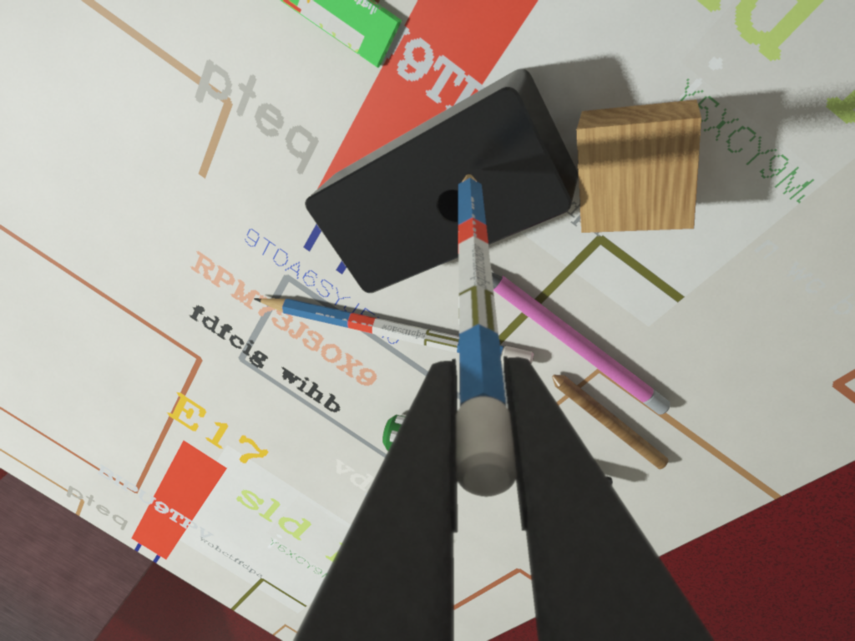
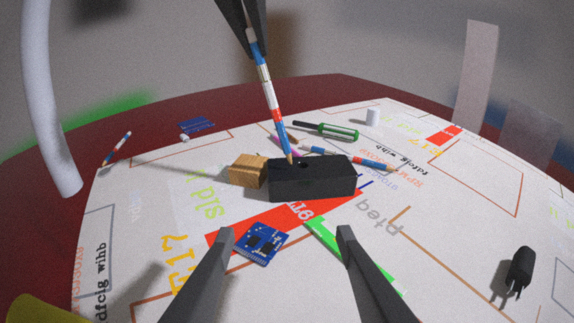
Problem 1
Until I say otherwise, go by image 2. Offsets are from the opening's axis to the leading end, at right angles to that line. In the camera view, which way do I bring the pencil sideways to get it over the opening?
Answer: To the right

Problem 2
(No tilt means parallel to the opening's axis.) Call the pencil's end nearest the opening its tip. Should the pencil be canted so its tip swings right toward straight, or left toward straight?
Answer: Left

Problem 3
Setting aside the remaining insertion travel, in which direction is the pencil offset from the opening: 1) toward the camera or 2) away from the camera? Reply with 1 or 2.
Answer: 1

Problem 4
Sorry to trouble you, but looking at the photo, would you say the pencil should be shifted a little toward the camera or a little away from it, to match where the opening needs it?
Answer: away
